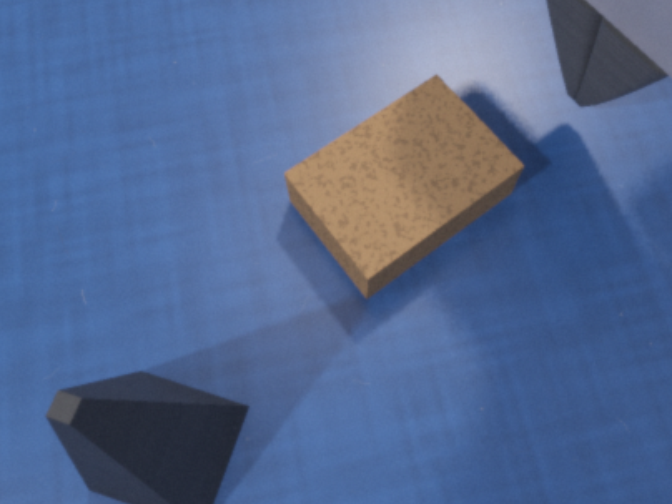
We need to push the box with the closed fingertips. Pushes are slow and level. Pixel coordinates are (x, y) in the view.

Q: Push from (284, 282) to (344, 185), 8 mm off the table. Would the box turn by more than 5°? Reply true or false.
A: true
